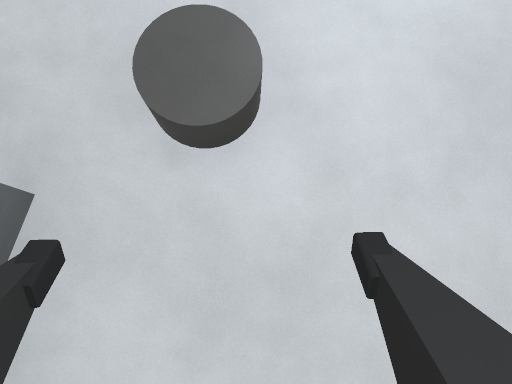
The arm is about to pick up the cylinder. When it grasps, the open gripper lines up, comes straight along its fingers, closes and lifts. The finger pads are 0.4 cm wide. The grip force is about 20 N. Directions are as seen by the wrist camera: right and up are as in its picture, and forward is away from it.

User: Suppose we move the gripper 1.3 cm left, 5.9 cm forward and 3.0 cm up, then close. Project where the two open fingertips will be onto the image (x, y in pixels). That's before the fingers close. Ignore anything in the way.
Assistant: [97, 150] and [283, 147]

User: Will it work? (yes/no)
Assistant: no

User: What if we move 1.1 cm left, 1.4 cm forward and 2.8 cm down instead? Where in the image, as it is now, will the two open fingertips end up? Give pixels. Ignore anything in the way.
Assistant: [46, 343] and [303, 336]

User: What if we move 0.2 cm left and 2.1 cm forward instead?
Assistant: [87, 240] and [329, 235]

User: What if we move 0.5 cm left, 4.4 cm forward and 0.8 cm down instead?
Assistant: [105, 255] and [310, 250]

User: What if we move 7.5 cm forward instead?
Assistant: [143, 226] and [312, 222]

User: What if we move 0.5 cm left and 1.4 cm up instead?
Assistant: [41, 195] and [329, 189]

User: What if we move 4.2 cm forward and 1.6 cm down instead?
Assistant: [118, 279] and [324, 274]

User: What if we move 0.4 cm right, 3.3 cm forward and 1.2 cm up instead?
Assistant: [121, 200] and [341, 195]

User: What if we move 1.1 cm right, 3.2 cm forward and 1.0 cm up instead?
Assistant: [141, 206] and [362, 201]
